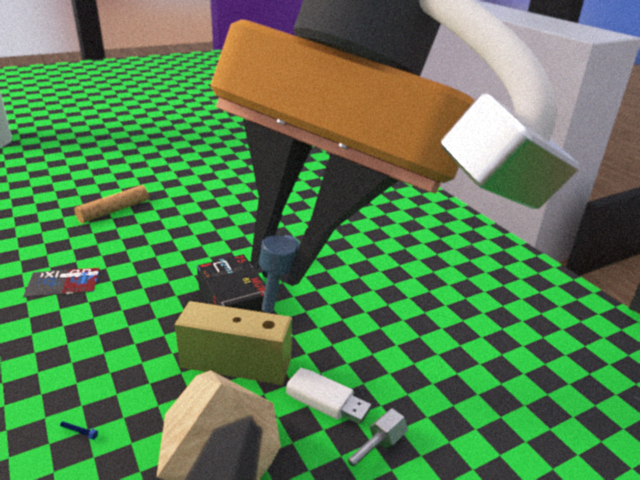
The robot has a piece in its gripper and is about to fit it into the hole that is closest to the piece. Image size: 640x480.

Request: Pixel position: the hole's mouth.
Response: (268, 324)

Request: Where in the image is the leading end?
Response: (267, 309)

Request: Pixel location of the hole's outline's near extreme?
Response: (268, 329)

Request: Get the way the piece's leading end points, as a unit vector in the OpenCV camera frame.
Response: [-0.19, 0.84, 0.51]

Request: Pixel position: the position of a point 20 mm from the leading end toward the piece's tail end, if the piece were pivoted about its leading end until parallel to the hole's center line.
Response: (267, 279)

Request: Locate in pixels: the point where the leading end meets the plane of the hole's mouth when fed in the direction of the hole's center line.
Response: (268, 325)

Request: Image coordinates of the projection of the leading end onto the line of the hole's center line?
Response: (268, 308)

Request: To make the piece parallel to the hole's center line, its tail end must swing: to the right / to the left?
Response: Left

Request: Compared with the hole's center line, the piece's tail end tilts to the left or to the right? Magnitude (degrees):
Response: 8.7° right

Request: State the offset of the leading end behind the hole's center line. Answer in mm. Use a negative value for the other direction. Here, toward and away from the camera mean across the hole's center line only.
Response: 0
